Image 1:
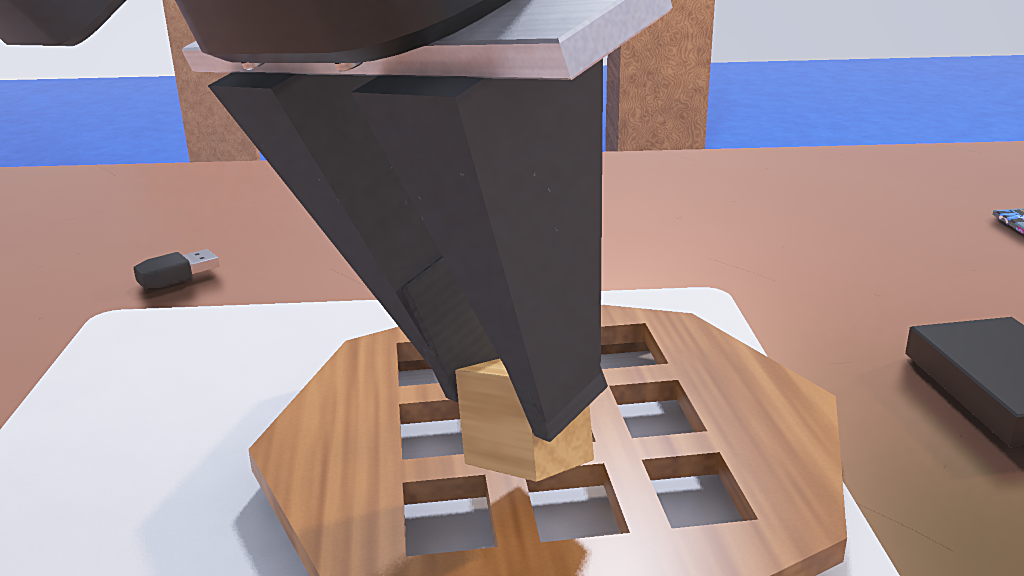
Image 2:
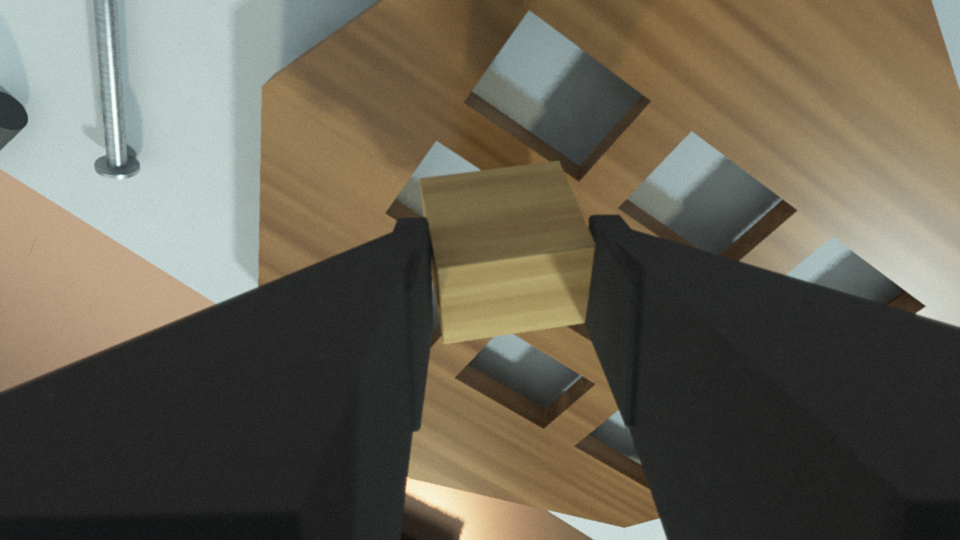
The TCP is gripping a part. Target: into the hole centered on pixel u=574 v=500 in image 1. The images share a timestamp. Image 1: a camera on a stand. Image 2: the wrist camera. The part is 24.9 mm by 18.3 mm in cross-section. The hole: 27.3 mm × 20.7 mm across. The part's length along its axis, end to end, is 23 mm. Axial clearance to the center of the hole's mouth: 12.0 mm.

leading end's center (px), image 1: (528, 462)
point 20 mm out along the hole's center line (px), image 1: (574, 430)
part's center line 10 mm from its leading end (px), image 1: (524, 420)
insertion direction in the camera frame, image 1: [0.02, 0.91, 0.42]
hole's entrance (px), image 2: (465, 214)
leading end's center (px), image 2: (490, 208)
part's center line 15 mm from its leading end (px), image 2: (506, 264)
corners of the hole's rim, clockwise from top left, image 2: (436, 140), (549, 215), (491, 279), (384, 213)
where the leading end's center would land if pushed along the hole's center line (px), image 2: (496, 178)
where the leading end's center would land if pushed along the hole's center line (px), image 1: (529, 504)
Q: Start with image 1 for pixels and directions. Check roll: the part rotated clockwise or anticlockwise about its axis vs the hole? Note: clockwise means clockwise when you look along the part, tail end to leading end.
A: anticlockwise
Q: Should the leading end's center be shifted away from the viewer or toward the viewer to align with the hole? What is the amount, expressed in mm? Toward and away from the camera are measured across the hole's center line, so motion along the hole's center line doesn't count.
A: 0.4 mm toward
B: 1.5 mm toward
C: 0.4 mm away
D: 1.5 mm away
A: D
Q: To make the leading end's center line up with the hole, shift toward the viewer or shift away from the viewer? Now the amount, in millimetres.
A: 1.5 mm away
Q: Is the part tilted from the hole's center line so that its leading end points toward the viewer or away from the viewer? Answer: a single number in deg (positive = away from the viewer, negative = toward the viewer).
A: -19
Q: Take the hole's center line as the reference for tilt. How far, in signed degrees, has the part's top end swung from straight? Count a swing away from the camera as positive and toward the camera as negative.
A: +19°
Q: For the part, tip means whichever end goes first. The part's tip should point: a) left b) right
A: a
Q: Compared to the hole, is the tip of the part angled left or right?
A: Right.
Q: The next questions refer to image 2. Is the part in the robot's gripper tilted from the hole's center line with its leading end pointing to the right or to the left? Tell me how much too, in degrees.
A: 18 degrees left
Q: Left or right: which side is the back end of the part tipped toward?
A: Right
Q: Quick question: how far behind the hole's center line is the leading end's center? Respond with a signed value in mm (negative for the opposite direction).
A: -9.9
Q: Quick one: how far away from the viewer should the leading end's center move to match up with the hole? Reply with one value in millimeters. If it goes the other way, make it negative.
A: 9.9
